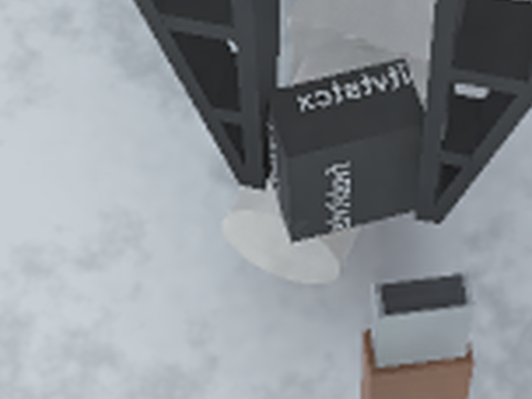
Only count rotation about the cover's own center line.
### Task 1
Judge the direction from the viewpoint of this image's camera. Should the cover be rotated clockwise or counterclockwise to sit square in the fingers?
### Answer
Clockwise
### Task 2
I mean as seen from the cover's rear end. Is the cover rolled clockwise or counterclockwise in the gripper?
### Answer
Counterclockwise
